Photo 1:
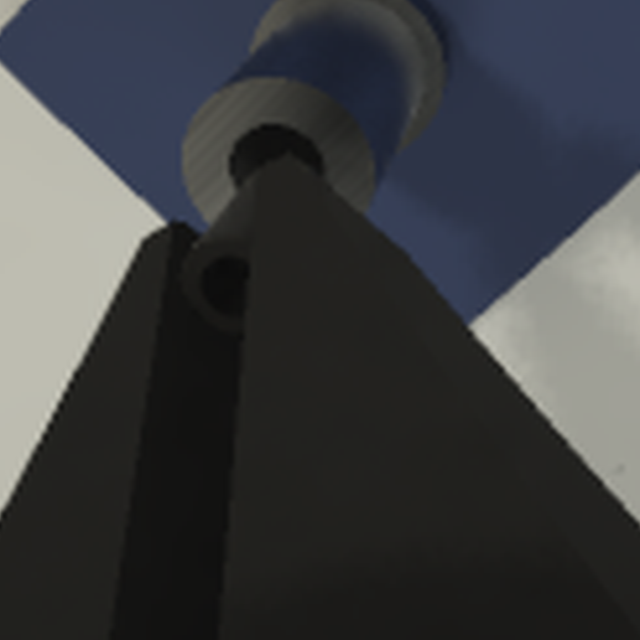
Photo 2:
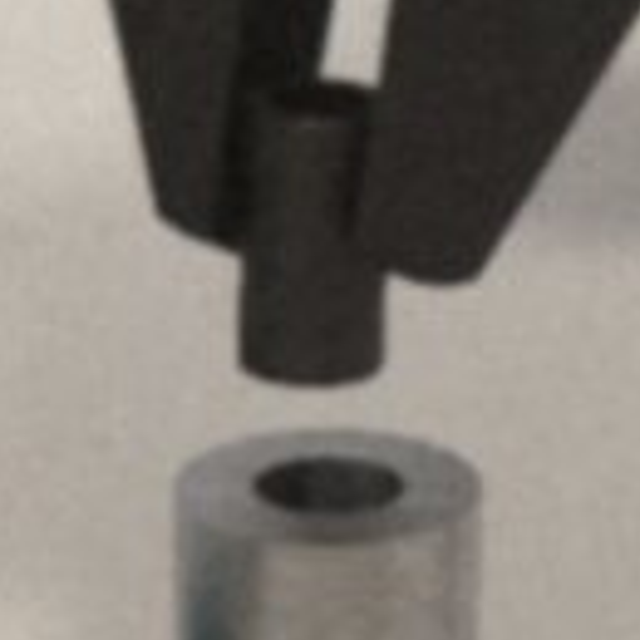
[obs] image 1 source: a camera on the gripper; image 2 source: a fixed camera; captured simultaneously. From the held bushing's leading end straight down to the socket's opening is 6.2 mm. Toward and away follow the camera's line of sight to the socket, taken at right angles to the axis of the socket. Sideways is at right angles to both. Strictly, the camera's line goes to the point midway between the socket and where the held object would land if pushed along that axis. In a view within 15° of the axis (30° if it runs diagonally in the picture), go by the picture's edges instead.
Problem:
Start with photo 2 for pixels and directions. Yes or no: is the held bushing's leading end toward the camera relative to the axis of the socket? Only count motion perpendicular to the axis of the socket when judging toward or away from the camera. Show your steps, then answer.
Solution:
Photo 2: tip at [310, 361], socket at [328, 485]
Photo 1: tip at [289, 206], socket at [276, 169]
Let g be the gap along the axis, d the offset away from photo 2's camera, and s the offset to the right in photo 2
s ≈ -1.0 mm
In photo 2 it looks 6.7 mm out along the axis: 0.93 g + 0.38 d = 6.7
In photo 1 it looks 2.6 mm across the axis (right is positive): 1.0 d - 0.04 s = 2.6
Solving: g = 6.2 mm, d = 2.6 mm
Answer: No

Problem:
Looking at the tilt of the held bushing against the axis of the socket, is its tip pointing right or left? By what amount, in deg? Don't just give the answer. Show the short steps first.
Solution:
Tip at [310, 361]
10 mm back along its center line: [315, 187]
If it were straight, that would be at [312, 186]
The difference has a component of 3.3 px right
At about 18.72 px/mm, that's 3.3 / 18.72 = 0.2 mm
Its tail end leans asin(0.2 / 10) = 1° that way, so its tip points left
Answer: Left, 1°

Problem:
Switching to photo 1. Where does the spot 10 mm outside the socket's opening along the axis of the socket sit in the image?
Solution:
[244, 214]

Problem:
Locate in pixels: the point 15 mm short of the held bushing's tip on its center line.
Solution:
[234, 287]

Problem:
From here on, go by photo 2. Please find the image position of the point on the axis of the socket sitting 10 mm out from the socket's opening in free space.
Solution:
[329, 311]

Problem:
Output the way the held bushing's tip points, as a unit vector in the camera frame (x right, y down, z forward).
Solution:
[-0.05, 0.96, 0.29]

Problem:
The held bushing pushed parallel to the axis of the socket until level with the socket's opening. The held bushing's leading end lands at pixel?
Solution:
[309, 468]

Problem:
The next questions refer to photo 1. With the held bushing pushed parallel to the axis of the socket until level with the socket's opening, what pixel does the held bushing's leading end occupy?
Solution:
[307, 178]

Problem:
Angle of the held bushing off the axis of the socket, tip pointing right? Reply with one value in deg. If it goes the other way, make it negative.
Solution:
1
